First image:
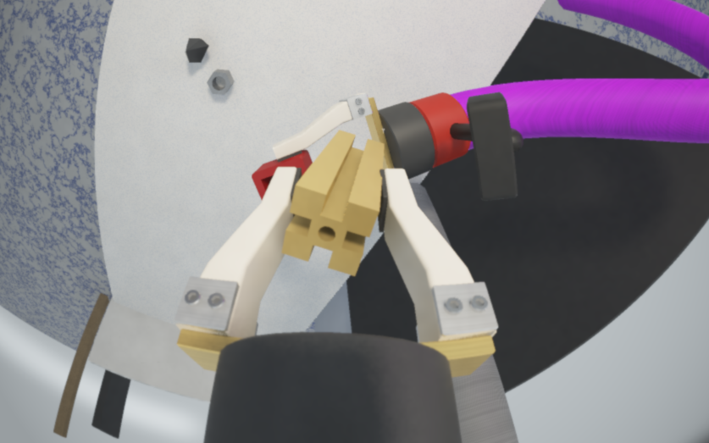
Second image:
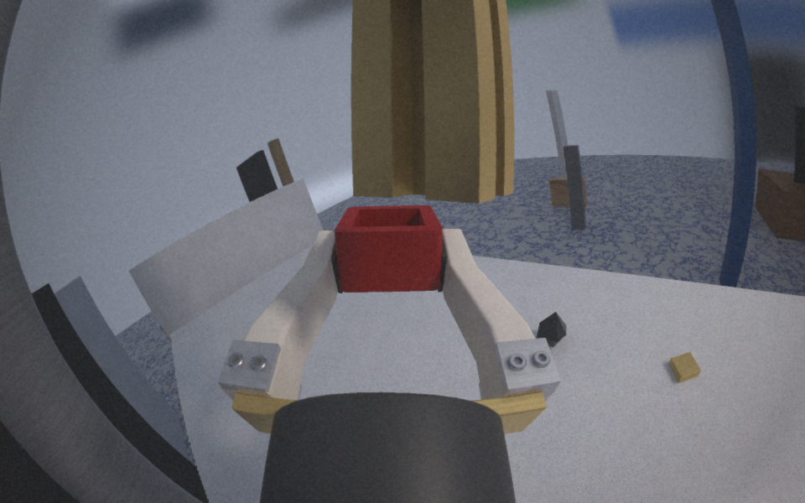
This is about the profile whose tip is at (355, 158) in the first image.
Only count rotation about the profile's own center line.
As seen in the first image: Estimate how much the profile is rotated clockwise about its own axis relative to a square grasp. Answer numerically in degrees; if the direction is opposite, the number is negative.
15
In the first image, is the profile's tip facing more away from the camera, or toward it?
away
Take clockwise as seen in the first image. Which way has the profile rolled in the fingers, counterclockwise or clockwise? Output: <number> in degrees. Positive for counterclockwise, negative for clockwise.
-15
